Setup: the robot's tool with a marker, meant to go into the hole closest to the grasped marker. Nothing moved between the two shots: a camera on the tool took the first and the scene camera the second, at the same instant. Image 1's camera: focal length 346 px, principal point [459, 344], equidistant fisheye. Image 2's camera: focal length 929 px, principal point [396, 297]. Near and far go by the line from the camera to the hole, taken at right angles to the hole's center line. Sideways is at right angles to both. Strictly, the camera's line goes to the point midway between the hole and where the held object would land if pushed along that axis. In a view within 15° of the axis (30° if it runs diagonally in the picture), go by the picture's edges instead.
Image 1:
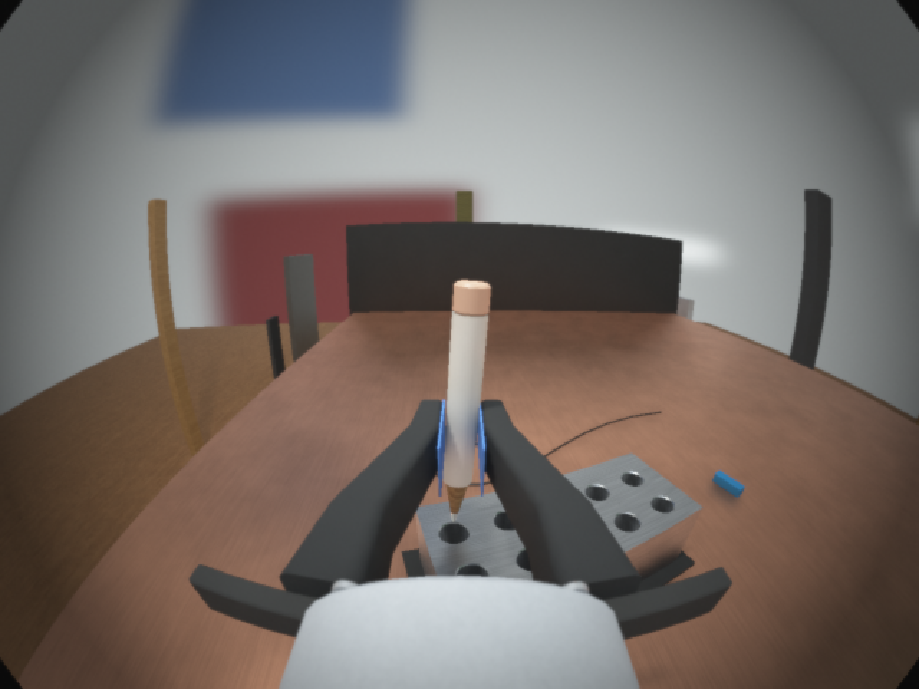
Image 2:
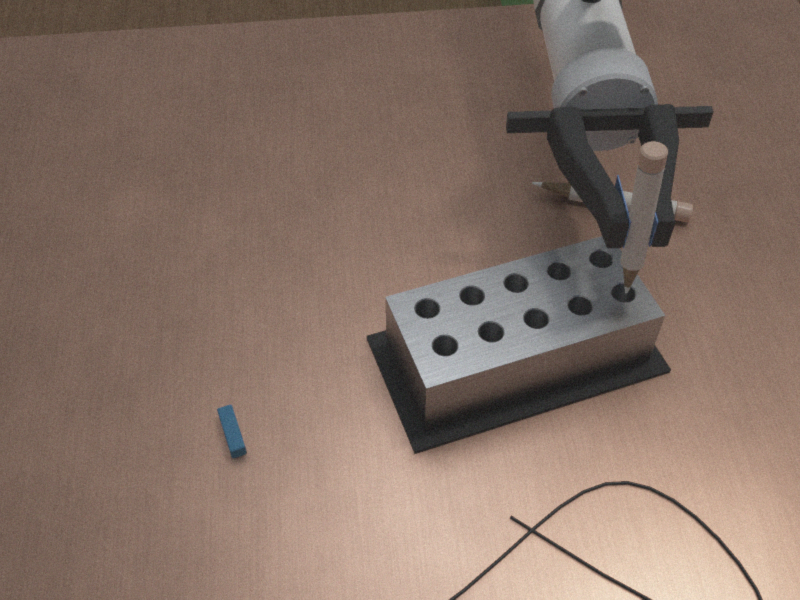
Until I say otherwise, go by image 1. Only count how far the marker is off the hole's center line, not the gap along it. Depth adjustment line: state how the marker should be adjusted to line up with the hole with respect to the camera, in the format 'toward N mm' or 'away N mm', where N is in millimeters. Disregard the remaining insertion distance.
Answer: toward 3 mm

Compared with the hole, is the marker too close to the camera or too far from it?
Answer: Too far

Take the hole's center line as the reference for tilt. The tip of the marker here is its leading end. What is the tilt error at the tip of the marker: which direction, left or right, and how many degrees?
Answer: Left, 4°
